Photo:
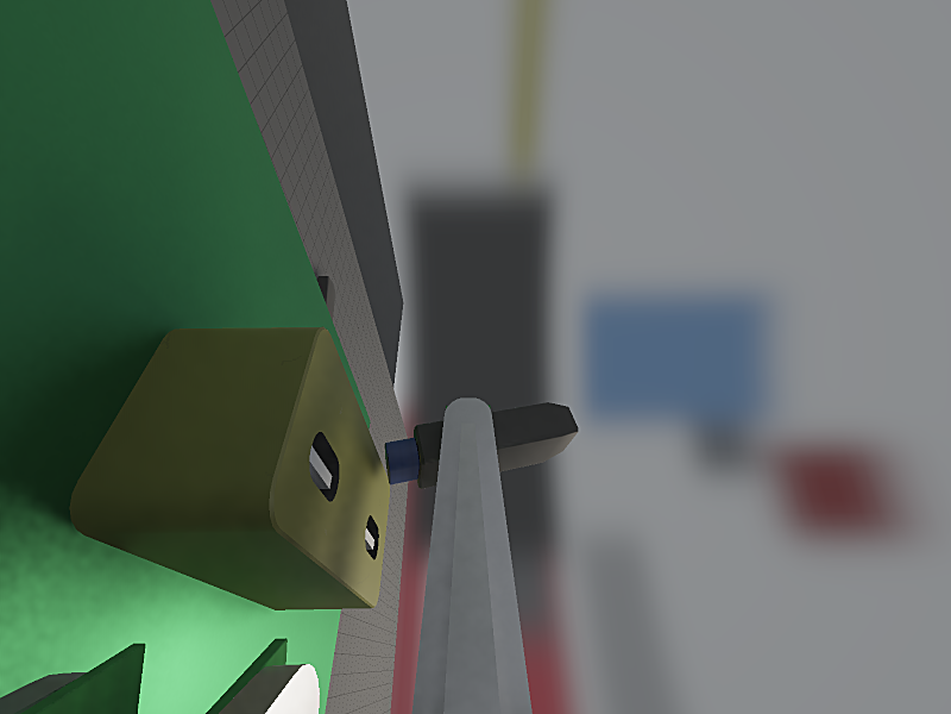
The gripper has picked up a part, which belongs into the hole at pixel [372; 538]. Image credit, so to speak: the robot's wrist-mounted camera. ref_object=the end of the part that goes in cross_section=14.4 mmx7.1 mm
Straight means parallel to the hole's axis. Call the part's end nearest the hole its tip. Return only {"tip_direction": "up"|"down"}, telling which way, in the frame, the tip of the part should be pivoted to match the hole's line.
{"tip_direction": "up"}
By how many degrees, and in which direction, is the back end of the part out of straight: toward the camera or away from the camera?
12°, away from the camera
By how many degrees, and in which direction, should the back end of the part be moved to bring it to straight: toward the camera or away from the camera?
12°, toward the camera
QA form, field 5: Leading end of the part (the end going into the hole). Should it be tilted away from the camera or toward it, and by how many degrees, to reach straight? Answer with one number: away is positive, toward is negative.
12°
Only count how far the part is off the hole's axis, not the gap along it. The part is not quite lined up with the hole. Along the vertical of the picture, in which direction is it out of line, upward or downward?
Upward
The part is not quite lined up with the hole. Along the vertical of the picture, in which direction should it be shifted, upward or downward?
Downward
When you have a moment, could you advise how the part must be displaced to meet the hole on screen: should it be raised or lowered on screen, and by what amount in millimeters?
Lowered, 16.2 mm
